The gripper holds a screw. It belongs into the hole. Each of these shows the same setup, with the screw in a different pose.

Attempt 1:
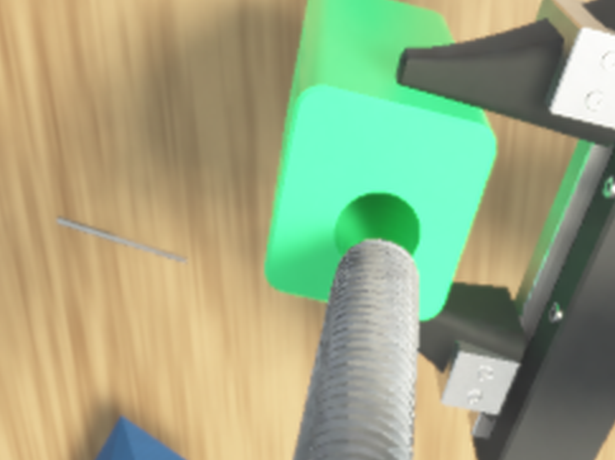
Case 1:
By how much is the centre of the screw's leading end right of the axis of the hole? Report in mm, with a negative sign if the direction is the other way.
-0.9
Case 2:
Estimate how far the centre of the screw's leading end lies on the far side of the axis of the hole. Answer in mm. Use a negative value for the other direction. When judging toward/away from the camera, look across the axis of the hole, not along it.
+5.2
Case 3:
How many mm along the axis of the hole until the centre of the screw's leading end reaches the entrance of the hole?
12.5 mm

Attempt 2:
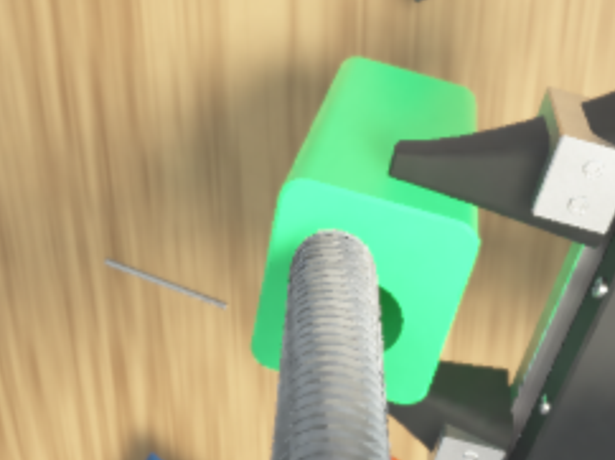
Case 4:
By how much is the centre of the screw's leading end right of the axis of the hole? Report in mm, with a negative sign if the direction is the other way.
-9.2
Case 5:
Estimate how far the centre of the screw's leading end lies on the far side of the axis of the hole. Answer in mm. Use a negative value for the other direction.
-11.8
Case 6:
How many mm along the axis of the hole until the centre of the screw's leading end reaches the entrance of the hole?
1.2 mm

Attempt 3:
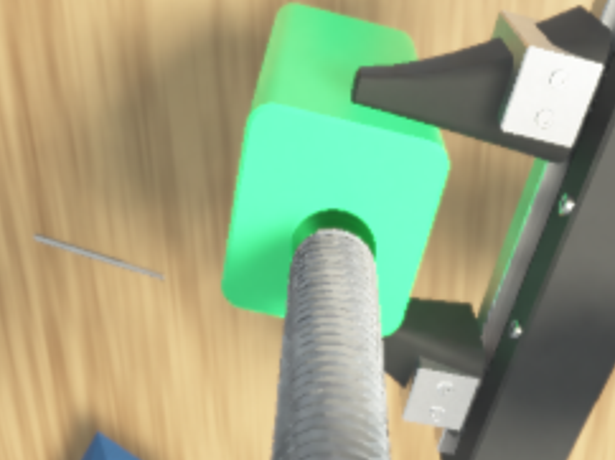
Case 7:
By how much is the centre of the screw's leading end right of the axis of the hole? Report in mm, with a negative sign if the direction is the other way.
0.0
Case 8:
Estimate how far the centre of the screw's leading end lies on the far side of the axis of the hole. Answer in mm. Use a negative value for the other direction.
0.0
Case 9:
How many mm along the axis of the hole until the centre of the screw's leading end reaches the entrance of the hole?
9.8 mm
